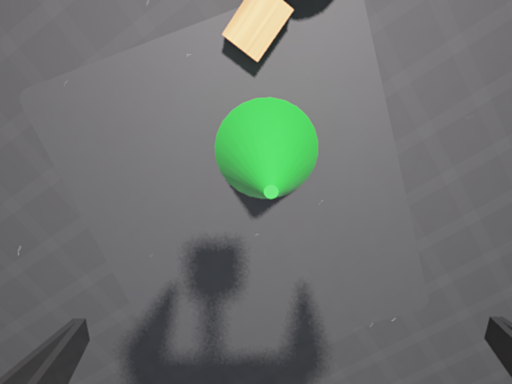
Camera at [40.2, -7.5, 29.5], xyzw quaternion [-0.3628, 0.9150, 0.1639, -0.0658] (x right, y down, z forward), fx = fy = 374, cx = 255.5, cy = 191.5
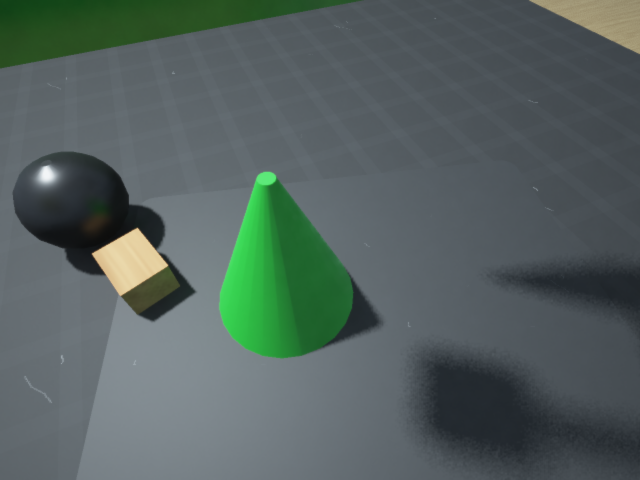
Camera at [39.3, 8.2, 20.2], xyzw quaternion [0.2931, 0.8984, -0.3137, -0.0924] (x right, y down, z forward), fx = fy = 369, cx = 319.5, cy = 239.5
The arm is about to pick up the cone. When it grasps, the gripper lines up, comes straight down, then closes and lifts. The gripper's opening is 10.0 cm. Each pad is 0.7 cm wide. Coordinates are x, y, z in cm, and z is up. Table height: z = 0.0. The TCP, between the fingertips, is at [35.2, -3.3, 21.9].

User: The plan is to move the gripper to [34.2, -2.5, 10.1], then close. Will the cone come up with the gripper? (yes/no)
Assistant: no

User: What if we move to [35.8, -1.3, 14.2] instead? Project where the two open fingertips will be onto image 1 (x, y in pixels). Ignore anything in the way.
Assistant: [123, 229] and [343, 228]

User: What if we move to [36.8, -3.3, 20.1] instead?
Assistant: [67, 253] and [416, 251]

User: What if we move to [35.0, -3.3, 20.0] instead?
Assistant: [119, 286] and [451, 285]
